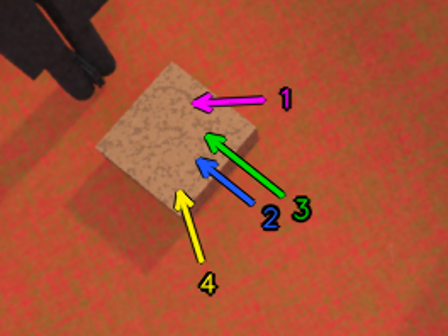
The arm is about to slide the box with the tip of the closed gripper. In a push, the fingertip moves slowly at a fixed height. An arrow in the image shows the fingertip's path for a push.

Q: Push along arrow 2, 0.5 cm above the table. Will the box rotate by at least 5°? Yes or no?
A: No
